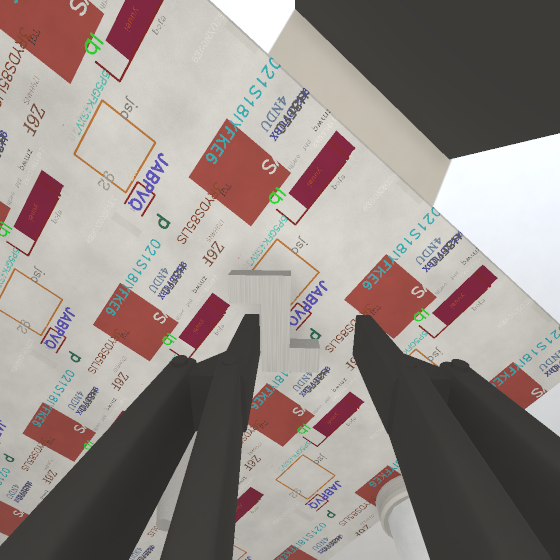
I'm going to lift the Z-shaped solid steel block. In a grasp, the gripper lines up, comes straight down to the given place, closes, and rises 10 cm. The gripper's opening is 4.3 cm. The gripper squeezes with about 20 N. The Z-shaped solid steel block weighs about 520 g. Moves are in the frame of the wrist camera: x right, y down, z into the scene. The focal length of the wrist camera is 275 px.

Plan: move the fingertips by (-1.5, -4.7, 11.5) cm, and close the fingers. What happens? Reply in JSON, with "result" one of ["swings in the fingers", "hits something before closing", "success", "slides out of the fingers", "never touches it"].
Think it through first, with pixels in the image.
Open fingertips: (252, 255) and (301, 255)
Their height above the table: 0.3 cm
Way in: clear.
Between the pads: nothing. They close 0.4 cm to the side of it.
Answer: {"result": "never touches it"}

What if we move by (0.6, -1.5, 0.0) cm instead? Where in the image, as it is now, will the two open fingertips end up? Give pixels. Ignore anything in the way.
(272, 301) and (366, 302)

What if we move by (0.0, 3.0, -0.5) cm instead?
(259, 405) and (357, 407)

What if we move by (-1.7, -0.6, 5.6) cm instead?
(241, 308) and (306, 309)

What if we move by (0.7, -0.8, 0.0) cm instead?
(275, 317) and (369, 318)
